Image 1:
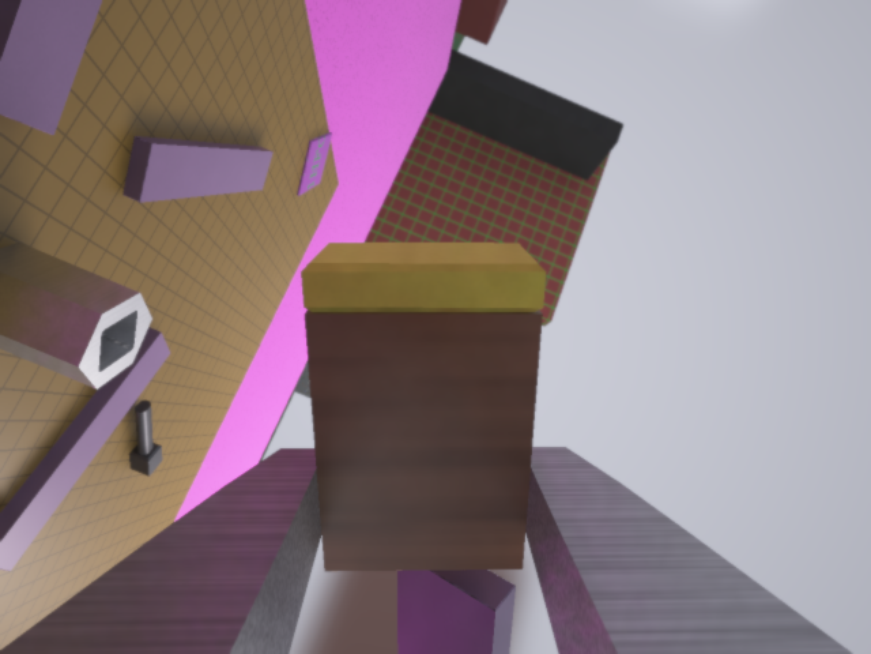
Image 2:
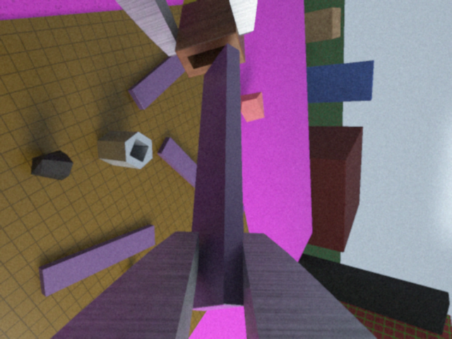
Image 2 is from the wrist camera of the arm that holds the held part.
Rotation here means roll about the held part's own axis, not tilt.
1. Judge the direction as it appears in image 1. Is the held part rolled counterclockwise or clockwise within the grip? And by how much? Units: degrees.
32° counterclockwise

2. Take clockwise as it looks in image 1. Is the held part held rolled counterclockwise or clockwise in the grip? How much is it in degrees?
32° counterclockwise

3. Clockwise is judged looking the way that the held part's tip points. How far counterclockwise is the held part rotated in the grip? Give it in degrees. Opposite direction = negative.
-32

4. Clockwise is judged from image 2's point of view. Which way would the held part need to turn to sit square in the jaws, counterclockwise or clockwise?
counterclockwise
